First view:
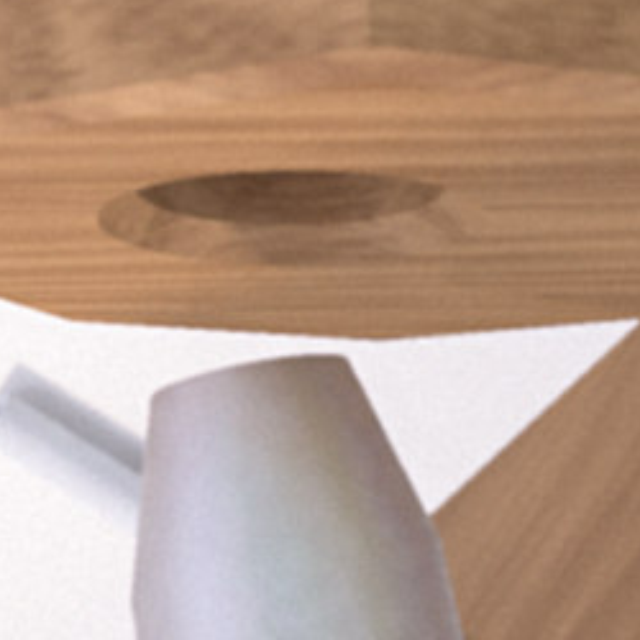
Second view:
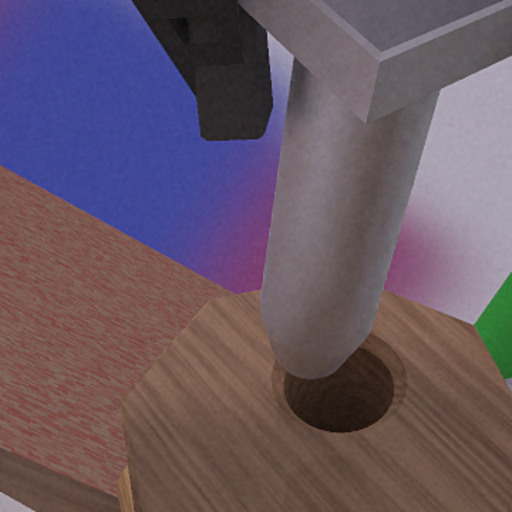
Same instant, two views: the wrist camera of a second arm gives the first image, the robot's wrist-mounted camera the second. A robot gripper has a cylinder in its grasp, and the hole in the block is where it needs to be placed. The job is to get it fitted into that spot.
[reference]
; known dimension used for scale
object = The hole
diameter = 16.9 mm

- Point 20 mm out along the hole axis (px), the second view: (342, 282)
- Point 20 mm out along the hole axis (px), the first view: (295, 630)
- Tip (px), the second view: (309, 345)
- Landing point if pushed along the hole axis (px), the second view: (308, 379)
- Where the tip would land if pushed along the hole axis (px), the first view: (249, 240)
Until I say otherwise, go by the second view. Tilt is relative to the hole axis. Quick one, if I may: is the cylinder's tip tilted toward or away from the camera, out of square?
Away
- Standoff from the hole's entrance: 7.5 mm
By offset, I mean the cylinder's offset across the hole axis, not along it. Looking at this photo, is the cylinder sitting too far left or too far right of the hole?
It's sitting too far left.
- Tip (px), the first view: (249, 379)
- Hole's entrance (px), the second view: (339, 377)
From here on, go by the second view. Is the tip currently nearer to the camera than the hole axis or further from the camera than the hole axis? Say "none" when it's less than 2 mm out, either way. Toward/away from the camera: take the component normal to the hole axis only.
none
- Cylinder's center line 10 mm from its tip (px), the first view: (286, 575)
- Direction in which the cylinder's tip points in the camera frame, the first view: [-0.18, -0.89, 0.42]
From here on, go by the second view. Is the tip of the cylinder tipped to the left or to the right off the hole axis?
Left
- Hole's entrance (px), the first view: (290, 222)
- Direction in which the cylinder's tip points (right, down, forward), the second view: [-0.11, 0.73, 0.68]
